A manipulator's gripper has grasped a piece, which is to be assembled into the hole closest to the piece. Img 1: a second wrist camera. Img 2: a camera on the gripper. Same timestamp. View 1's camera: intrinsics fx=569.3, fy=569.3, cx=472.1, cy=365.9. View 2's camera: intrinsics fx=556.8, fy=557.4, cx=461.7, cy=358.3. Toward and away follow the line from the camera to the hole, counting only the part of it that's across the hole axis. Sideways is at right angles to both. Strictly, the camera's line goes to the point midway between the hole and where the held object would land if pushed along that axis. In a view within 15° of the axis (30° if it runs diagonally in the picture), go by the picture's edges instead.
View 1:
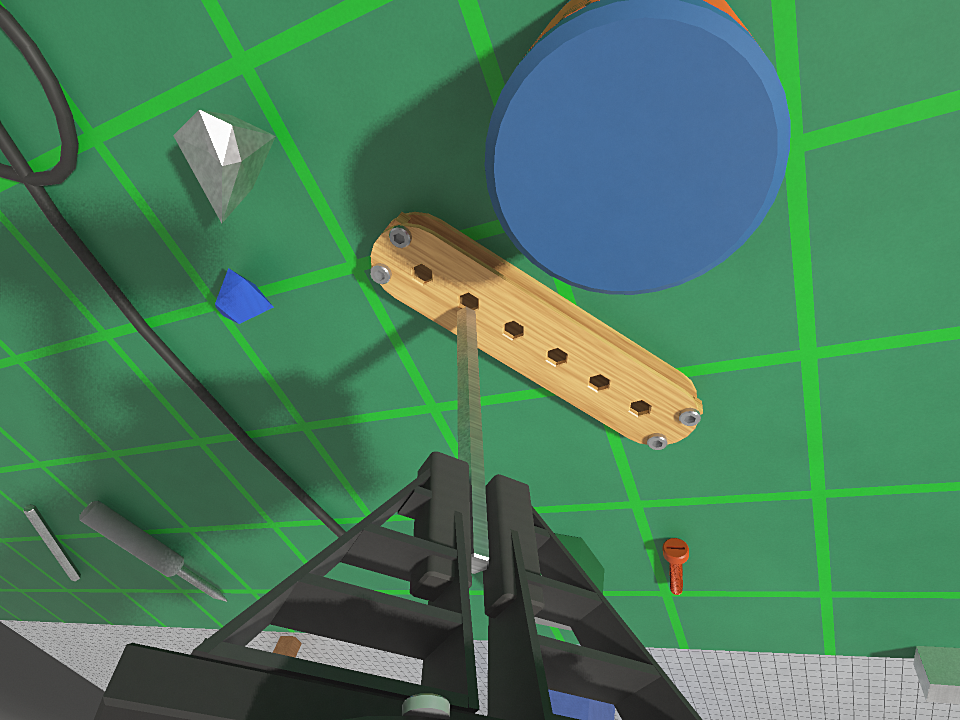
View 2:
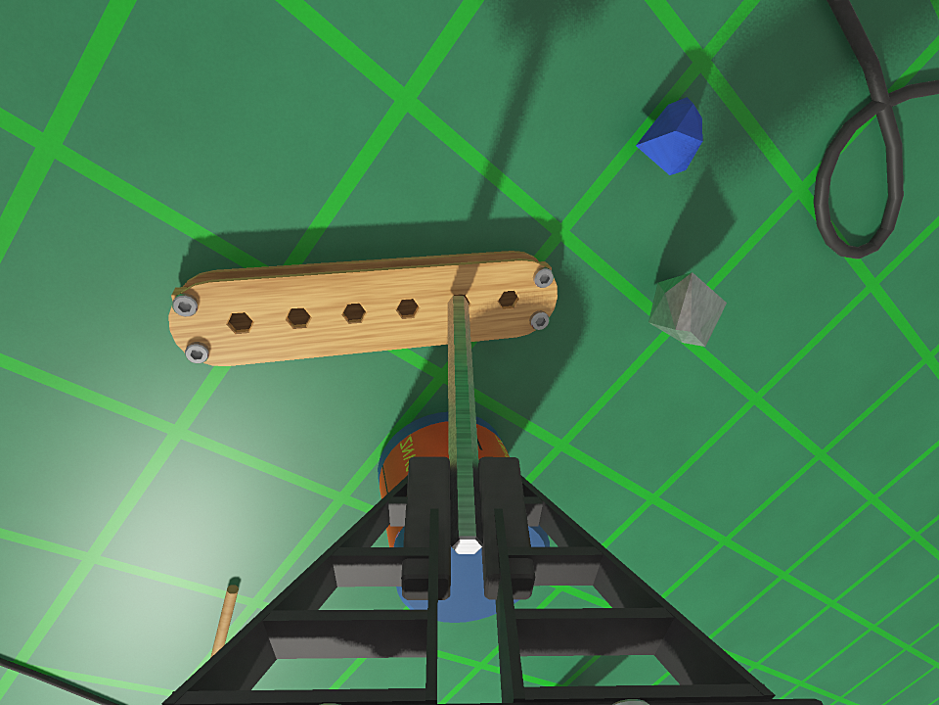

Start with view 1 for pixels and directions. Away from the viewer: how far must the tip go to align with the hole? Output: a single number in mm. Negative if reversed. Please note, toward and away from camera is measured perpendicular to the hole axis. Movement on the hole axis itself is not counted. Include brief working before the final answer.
View 1: tip at [466, 315], hole at [468, 303]
View 2: tip at [457, 302], hole at [459, 304]
Let g be the gap along the axis, d the offset away from view 1's camera, and s the offset to the right in view 1
s ≈ 0.9 mm
In view 1 it looks 3.4 mm out along the axis: 0.58 g + 0.81 d = 3.4
In view 2 it looks -0.6 mm out along the axis: 0.46 g - 0.84 d - 0.28 s = -0.6
Solving: g = 3.0 mm, d = 2.1 mm
=> -2.1
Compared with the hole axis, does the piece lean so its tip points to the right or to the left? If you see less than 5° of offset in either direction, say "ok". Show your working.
Tip at [466, 315]
50 mm back along its center line: [470, 440]
If it were straight, that would be at [412, 440]
The difference has a component of 52.5 px to the right
At about 4.58 px/mm, that's 52.5 / 4.58 = 11.5 mm
Its tail end leans asin(11.5 / 50) = 13° that way, so its tip points to the left
=> Left
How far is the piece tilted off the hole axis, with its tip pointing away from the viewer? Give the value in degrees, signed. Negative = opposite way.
7
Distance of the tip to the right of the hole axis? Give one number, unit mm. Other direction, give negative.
0.9
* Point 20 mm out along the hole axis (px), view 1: [450, 344]
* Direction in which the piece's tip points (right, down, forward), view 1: [-0.03, -0.61, 0.79]
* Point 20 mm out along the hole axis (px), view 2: [477, 334]
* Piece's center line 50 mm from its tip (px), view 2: [462, 425]
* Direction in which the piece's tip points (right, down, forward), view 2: [-0.03, -0.61, 0.79]
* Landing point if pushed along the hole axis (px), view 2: [455, 298]
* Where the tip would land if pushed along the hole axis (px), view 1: [468, 309]
